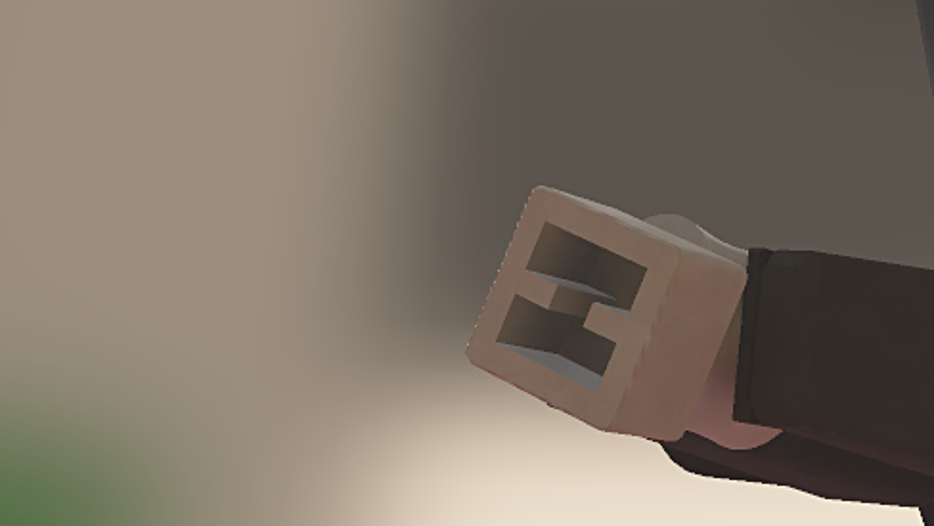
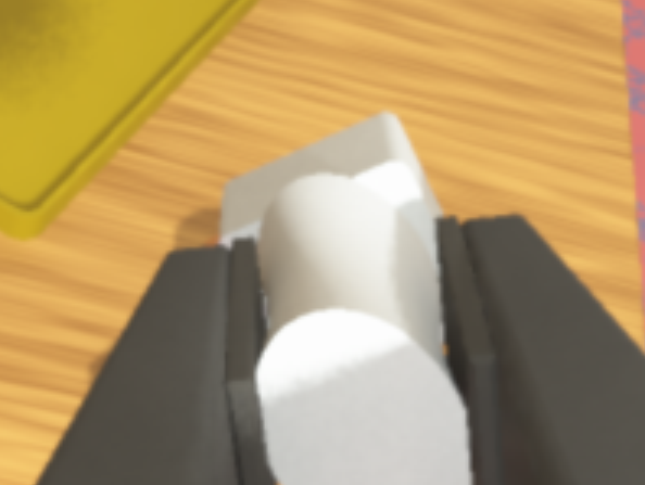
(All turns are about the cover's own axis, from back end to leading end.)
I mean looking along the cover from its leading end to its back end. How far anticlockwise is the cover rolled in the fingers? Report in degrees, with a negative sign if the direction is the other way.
-19
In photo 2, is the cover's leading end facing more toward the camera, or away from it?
Away
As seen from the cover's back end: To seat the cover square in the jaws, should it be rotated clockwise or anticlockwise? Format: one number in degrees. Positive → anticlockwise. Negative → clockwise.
-19
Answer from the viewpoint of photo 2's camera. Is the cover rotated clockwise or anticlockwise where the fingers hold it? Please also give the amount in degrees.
19° anticlockwise
